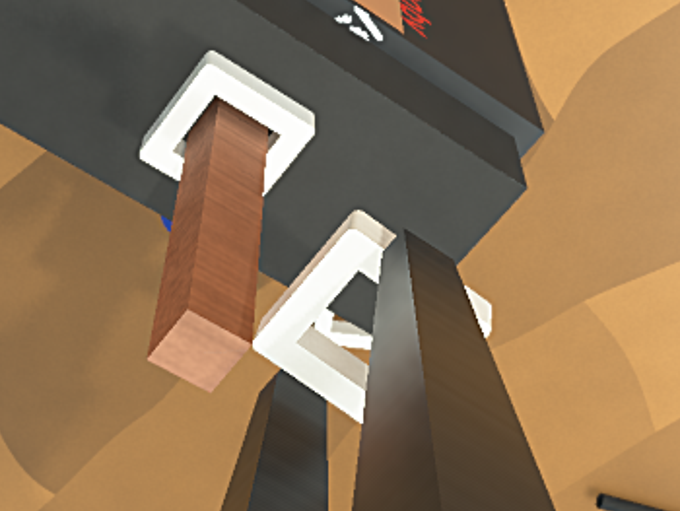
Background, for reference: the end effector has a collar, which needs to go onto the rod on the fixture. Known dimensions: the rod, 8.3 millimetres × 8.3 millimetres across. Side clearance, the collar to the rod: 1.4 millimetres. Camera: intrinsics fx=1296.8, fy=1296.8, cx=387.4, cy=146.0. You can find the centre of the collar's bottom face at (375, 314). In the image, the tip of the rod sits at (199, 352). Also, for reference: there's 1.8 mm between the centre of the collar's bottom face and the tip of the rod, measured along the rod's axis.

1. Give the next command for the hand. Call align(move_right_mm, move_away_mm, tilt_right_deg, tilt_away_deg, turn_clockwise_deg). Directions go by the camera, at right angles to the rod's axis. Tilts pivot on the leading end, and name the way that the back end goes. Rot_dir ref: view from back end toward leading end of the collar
align(-18.7, 7.2, 9, 6, 0)
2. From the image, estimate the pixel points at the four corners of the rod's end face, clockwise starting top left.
(187, 309), (252, 344), (210, 393), (146, 359)
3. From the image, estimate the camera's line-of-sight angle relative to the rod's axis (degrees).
39 degrees
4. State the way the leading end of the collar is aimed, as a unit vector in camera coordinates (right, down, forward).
[0.10, -0.38, 0.92]
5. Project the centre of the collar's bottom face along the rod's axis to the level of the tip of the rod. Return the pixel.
(374, 304)
